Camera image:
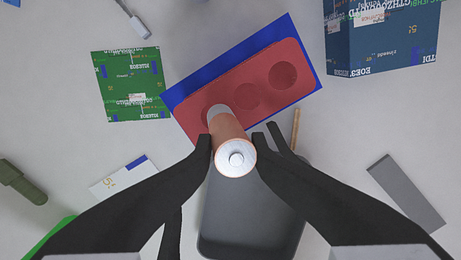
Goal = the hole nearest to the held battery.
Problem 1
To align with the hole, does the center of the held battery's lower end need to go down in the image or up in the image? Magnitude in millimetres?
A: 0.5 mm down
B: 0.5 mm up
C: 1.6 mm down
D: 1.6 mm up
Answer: C
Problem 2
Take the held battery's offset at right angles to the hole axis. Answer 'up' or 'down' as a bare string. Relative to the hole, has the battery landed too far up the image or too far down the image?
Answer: up
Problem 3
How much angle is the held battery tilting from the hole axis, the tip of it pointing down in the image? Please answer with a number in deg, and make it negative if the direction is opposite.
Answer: -1
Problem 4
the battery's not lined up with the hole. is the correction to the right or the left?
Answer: to the left
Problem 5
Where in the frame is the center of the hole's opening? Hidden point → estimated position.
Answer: [214, 117]
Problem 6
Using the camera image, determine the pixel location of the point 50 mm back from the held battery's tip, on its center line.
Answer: [230, 144]
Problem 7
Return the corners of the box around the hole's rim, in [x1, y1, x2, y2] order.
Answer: [200, 103, 227, 130]
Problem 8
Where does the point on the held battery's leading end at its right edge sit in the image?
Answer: [232, 116]
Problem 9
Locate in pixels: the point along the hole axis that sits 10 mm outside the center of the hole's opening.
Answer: [213, 120]
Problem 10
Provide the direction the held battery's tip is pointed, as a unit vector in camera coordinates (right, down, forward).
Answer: [-0.15, -0.33, 0.93]
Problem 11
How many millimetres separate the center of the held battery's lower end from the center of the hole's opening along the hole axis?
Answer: Unclear from this far: about 0 to 12 mm. A closer look would help.
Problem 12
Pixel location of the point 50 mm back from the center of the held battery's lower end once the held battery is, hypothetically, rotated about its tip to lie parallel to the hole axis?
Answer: [215, 143]
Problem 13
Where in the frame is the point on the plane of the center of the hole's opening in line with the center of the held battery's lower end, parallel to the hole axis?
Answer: [220, 114]
